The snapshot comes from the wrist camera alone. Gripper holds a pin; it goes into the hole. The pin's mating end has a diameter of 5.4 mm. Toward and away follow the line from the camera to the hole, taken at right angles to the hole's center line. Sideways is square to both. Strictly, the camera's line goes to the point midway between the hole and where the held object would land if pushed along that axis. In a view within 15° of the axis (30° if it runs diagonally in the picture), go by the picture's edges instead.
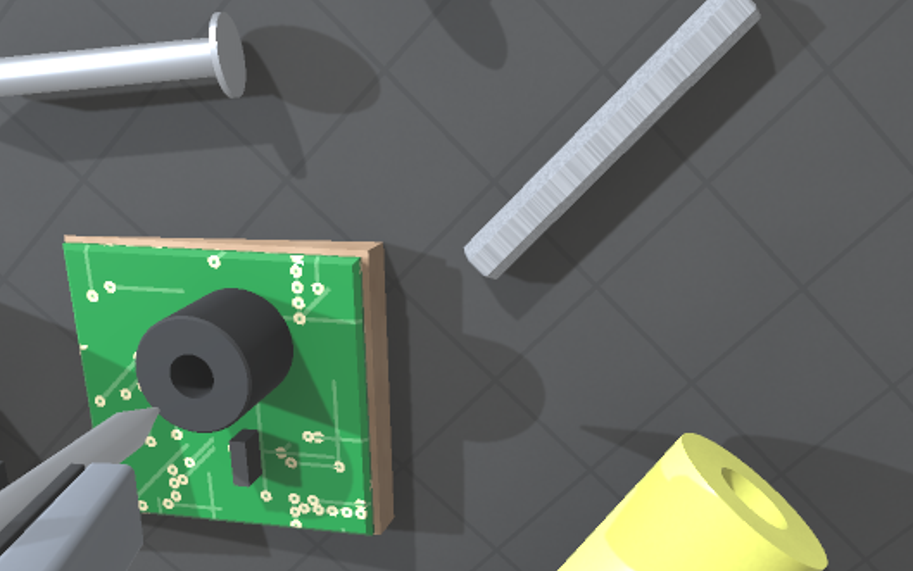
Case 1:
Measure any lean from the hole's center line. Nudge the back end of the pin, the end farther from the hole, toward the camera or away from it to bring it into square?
Away from it

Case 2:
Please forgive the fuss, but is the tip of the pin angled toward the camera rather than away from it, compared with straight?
No

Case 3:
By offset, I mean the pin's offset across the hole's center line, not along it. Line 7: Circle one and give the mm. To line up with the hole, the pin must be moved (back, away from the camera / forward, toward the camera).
Forward, toward the camera, 0.8 mm

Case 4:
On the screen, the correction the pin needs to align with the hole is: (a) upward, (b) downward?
(a) upward

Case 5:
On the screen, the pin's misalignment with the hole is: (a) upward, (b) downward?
(b) downward
